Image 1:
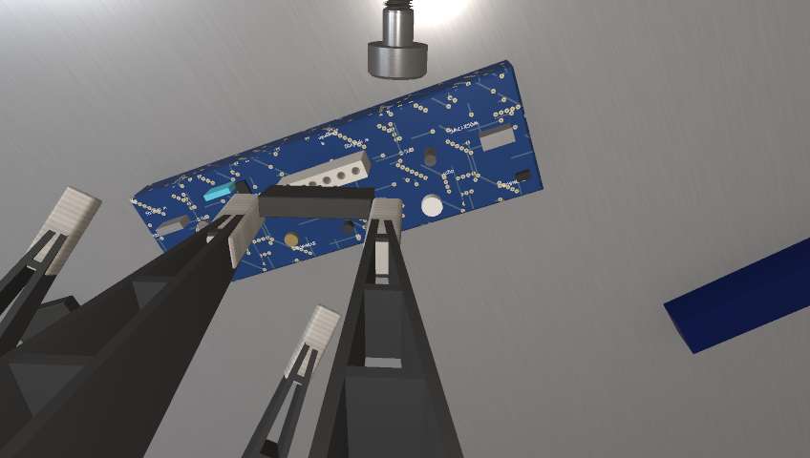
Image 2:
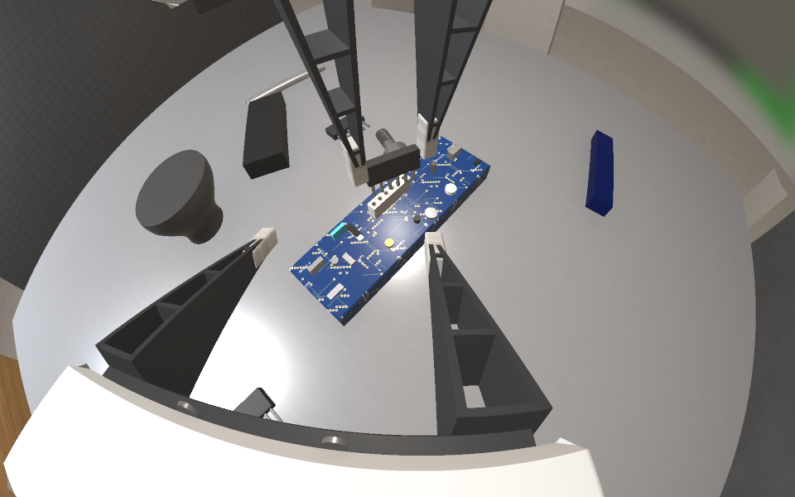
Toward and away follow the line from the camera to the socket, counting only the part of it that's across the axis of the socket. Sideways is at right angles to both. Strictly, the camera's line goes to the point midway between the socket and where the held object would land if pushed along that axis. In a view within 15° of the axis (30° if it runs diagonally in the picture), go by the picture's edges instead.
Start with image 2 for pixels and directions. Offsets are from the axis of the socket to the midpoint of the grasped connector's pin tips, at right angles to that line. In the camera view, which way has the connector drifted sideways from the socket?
To the right
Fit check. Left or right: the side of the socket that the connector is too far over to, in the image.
Right
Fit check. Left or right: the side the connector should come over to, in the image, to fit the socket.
Left
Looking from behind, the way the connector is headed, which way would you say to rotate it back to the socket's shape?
Counterclockwise.
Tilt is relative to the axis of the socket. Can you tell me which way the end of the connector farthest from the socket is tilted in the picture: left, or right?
Left
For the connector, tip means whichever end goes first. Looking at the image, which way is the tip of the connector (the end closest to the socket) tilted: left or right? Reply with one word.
right
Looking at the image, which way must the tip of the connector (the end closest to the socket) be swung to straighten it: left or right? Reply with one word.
left
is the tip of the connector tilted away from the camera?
no
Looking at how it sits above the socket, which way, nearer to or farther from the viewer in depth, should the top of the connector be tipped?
Toward the viewer
